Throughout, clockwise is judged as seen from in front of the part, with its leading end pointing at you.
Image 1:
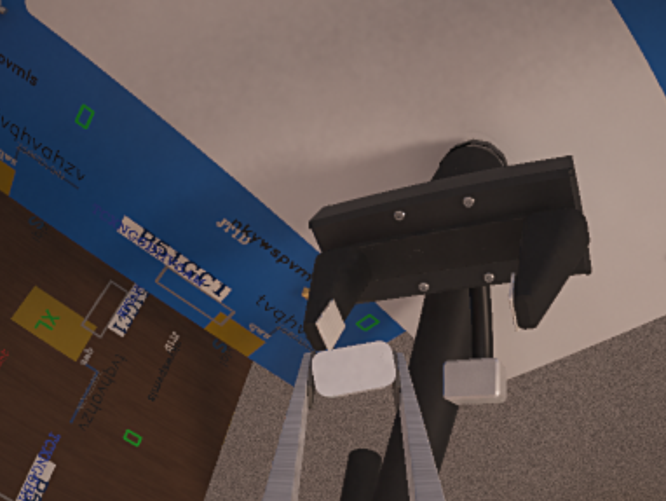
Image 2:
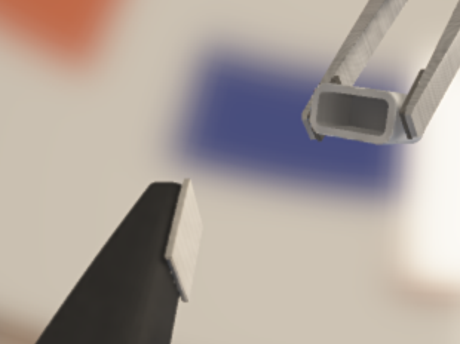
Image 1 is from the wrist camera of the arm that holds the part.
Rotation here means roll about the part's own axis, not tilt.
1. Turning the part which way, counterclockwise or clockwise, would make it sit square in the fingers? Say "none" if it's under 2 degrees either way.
Counterclockwise
